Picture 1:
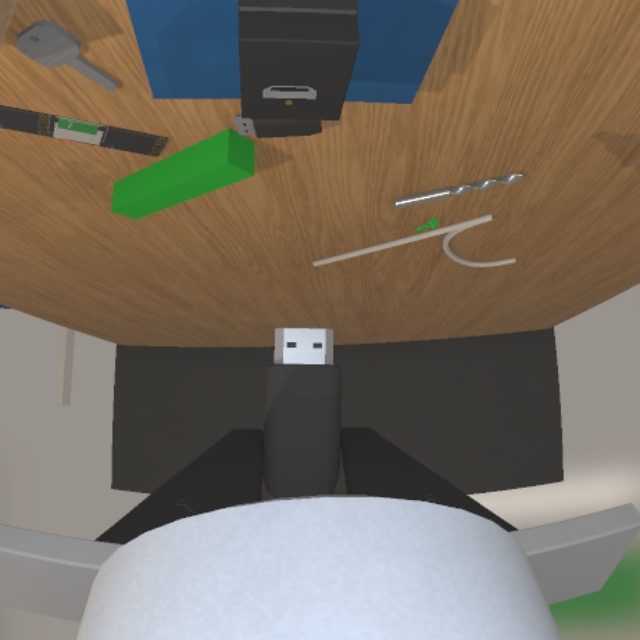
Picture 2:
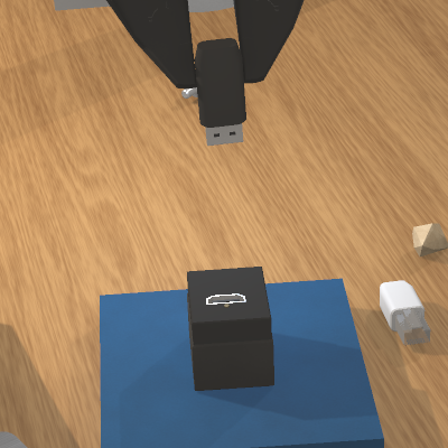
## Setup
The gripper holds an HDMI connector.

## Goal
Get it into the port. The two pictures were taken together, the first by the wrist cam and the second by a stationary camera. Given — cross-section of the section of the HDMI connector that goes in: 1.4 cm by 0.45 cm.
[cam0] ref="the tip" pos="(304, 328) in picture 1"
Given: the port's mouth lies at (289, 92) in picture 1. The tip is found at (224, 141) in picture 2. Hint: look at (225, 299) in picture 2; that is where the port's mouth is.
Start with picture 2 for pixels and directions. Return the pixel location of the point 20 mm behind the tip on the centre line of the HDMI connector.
(221, 94)
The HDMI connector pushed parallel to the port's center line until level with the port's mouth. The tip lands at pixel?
(231, 293)
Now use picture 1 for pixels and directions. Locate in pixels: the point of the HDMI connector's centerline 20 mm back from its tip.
(302, 411)
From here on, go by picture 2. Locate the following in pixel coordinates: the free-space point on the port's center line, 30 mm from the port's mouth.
(222, 235)
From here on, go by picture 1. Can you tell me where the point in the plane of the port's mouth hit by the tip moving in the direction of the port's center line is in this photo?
(299, 85)
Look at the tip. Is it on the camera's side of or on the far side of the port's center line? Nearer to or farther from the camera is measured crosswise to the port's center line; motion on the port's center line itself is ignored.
Camera's side
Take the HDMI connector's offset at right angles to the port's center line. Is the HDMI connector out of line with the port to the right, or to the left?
right
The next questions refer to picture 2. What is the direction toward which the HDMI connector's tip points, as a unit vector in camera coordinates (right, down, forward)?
[0.10, 0.86, 0.50]
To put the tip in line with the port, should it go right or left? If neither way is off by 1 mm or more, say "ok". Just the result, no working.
Left
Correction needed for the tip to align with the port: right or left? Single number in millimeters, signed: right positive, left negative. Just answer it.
-2.3
